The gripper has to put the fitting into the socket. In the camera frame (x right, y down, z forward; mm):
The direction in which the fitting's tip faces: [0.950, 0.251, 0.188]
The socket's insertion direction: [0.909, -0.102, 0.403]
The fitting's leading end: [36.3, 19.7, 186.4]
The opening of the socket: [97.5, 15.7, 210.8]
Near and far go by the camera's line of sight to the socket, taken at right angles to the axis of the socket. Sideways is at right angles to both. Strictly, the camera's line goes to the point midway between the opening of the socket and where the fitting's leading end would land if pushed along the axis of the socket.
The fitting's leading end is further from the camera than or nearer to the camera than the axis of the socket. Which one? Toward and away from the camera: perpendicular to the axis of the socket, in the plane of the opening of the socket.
Further
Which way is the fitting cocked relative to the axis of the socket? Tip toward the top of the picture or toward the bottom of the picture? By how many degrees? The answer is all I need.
22° down
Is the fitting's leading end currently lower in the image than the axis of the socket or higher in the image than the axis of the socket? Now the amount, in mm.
3.2 mm higher
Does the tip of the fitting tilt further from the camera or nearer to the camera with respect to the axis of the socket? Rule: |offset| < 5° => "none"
Nearer
